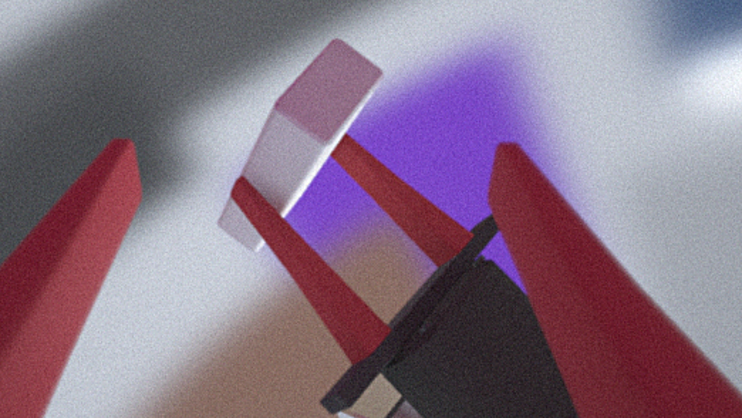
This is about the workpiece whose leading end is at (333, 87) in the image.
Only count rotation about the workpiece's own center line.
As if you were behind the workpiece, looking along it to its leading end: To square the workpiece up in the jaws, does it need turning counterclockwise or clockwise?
Counterclockwise
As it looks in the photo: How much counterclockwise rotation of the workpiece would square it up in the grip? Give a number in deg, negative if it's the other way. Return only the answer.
-11
